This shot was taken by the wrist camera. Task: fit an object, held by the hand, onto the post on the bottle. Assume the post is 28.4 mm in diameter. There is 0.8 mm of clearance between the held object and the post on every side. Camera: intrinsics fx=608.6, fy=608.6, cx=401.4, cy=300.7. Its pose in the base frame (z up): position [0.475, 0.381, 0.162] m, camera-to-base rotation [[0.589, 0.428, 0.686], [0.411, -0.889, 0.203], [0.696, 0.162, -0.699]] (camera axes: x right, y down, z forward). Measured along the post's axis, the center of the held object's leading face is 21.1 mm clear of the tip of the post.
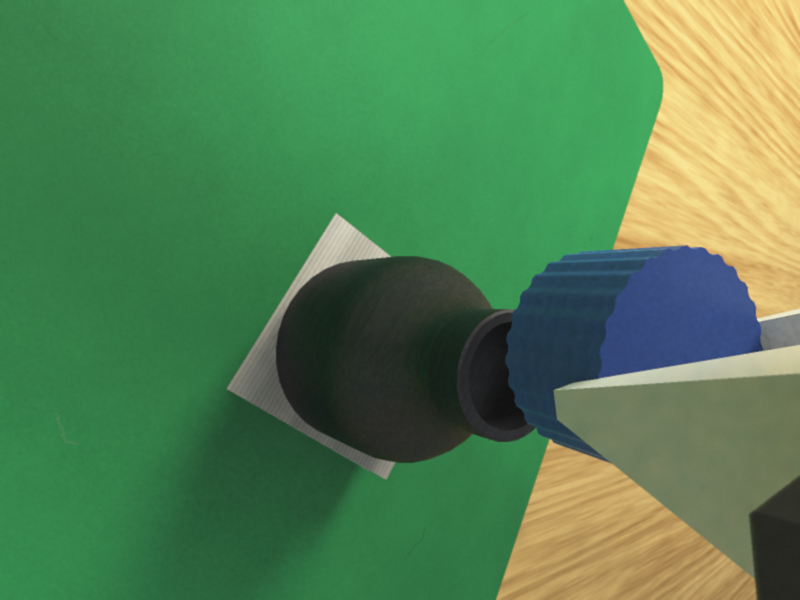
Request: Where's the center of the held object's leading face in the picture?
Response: (585, 349)
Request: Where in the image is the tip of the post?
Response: (512, 375)
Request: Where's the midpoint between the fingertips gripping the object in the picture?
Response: (642, 367)
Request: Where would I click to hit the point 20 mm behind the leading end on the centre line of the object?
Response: (679, 362)
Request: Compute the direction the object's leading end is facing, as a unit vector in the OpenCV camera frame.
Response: [-0.44, -0.03, 0.90]
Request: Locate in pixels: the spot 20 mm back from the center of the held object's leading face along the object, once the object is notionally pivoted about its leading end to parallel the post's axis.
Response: (686, 359)
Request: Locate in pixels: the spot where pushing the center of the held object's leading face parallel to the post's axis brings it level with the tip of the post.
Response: (508, 341)
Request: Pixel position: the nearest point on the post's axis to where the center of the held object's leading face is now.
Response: (589, 389)
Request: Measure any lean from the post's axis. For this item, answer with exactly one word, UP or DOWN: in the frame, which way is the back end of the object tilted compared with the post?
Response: DOWN
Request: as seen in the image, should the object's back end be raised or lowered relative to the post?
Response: it should be raised.
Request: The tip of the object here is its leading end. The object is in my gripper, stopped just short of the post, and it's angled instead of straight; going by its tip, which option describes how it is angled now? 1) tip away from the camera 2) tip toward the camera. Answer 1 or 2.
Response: 1
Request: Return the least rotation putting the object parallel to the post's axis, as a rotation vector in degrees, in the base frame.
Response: [-3, 4, -1]
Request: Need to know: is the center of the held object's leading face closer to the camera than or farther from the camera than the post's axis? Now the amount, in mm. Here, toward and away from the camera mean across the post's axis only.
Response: Closer, 2.2 mm
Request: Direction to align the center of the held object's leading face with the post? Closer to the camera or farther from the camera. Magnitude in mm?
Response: Farther, 2.2 mm
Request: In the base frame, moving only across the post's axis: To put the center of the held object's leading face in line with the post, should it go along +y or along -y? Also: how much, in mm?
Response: -y, 6.0 mm
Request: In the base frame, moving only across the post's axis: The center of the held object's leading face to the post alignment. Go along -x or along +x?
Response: +x
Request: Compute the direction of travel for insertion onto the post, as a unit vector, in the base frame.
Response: [0.28, -0.03, -0.96]
